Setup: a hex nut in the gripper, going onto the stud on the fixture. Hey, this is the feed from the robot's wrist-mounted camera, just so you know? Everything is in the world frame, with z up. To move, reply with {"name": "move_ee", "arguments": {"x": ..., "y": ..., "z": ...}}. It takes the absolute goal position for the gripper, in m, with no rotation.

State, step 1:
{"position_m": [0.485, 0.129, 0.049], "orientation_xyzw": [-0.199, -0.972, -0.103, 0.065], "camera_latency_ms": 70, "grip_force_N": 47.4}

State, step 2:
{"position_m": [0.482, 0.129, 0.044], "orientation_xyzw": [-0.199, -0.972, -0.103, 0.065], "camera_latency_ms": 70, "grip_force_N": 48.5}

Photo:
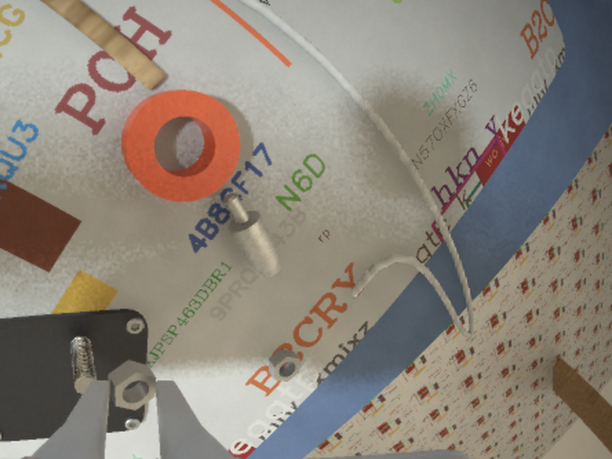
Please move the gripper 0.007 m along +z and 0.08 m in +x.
{"name": "move_ee", "arguments": {"x": 0.562, "y": 0.129, "z": 0.051}}
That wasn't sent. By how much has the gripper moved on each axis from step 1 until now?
[-0.003, 0.000, -0.005]
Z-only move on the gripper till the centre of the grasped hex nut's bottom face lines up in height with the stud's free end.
{"name": "move_ee", "arguments": {"x": 0.482, "y": 0.129, "z": 0.036}}
